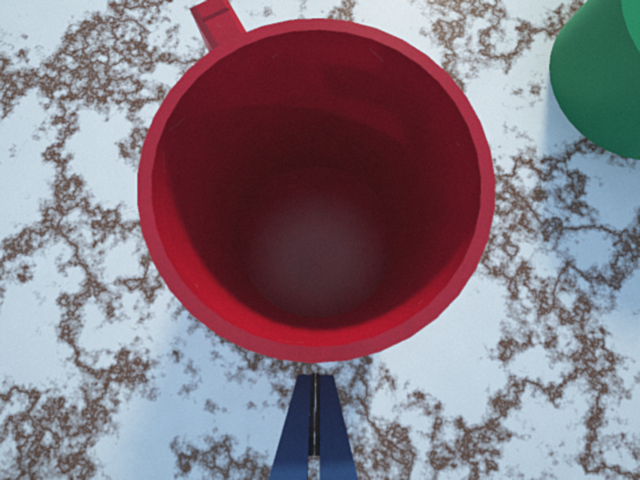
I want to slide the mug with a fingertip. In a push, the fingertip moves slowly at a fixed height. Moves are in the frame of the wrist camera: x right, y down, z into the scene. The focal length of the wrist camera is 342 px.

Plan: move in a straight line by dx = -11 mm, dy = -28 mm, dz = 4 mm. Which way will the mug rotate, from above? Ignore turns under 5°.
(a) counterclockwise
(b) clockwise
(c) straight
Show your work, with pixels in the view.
The push goes from (315, 381) to (286, 302).
In the view, it goes mostly up.
The center of mass is at (310, 212). Projected to the push's height, it's at (309, 208).
The push's line passes left of the center of mass.
Pushing up, left of the center of mass, turns it clockwise.
Answer: b

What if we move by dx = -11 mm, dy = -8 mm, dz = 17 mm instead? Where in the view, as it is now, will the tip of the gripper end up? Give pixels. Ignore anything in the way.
(289, 344)
